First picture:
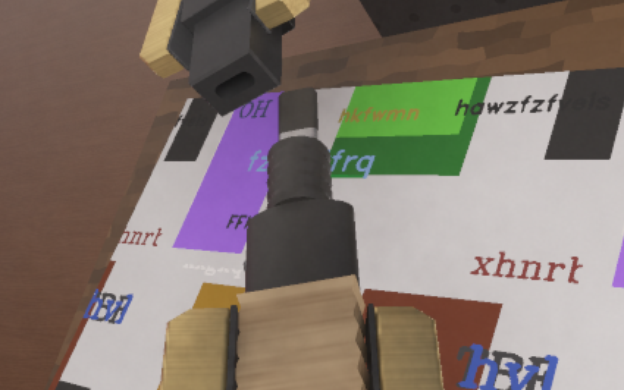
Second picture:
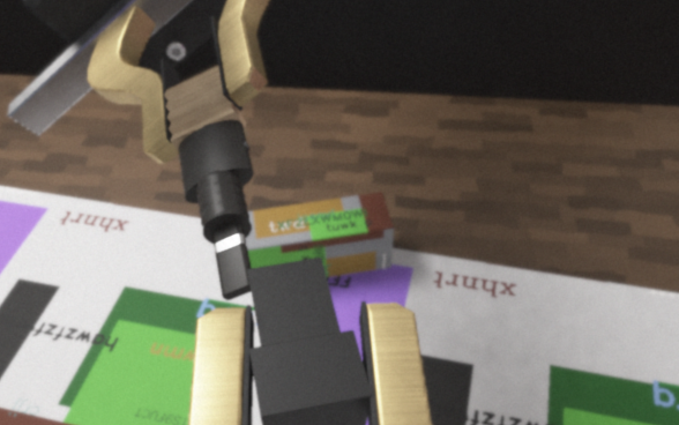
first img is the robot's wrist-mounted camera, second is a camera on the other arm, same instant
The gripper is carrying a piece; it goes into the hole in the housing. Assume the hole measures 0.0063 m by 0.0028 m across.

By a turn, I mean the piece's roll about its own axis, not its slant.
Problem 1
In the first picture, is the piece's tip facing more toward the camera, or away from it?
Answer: away
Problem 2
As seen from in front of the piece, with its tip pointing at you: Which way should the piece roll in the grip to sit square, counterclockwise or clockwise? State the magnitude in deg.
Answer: 14 degrees counterclockwise
